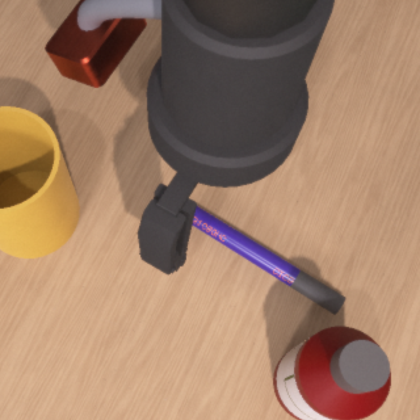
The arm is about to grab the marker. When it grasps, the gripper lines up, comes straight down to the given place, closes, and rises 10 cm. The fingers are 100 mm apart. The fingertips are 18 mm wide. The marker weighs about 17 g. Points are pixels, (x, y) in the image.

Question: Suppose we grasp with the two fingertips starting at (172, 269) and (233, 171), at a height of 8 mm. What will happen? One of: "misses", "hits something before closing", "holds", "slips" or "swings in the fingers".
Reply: holds
